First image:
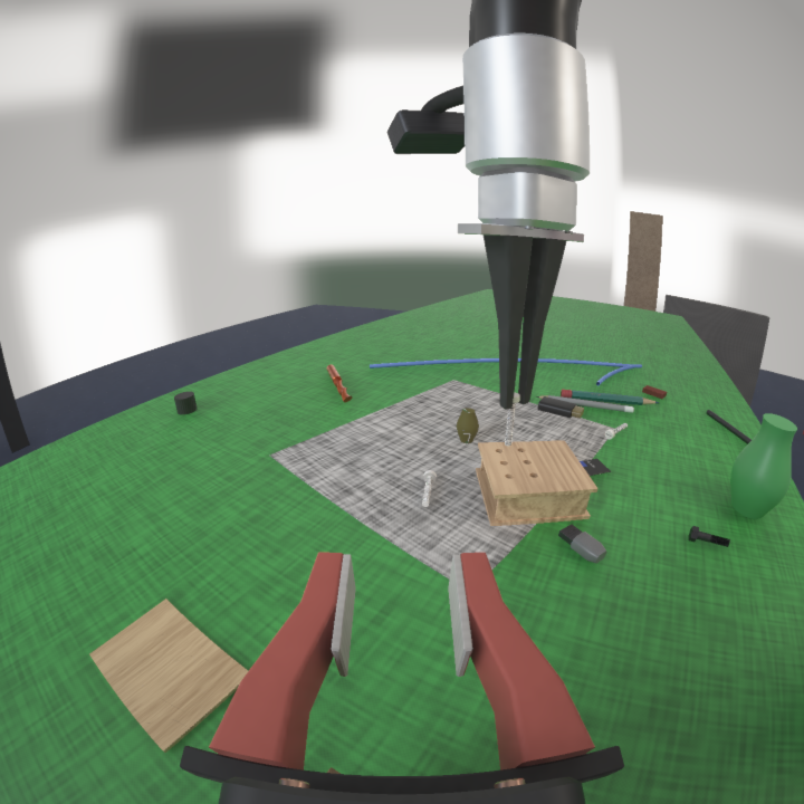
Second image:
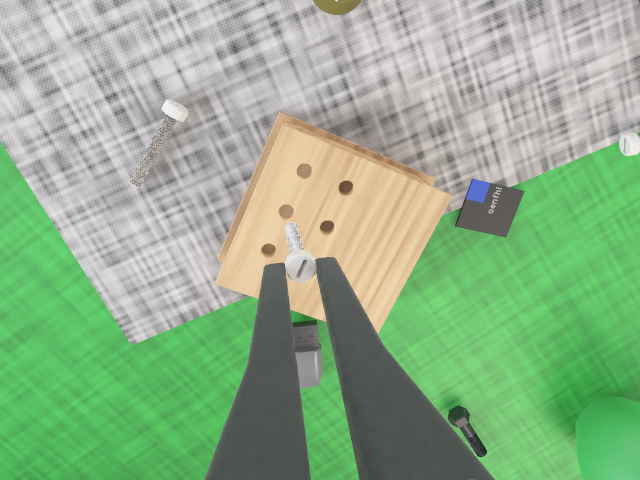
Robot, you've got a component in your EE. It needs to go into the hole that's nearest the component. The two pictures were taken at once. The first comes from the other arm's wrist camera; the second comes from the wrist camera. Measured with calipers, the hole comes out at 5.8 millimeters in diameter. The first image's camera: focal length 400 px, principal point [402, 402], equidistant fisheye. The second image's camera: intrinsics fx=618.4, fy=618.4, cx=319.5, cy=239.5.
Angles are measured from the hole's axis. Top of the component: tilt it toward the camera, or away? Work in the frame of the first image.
Toward
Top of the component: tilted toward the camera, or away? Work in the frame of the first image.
Away
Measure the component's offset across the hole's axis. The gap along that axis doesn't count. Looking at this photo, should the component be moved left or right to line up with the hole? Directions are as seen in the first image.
It should be moved left.
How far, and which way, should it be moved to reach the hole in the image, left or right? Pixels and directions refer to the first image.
1.2 mm left
